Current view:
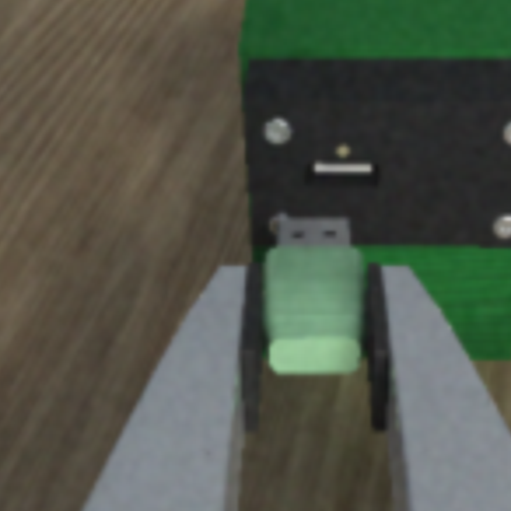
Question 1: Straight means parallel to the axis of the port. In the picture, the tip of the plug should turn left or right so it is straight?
right
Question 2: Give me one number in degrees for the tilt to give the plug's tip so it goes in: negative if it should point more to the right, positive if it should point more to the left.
-2°
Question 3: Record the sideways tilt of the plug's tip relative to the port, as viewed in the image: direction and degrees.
Left, 2°
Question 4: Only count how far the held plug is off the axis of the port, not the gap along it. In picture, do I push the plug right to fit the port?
Yes
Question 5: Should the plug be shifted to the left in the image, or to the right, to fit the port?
It should be shifted to the right.
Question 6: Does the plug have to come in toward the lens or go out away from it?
in
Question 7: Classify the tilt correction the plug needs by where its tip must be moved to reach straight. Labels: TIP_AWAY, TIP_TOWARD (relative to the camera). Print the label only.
TIP_TOWARD
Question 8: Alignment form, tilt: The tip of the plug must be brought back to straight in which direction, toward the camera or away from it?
The tip must be brought back 10° toward the camera.
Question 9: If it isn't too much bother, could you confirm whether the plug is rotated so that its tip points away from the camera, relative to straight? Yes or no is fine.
Yes
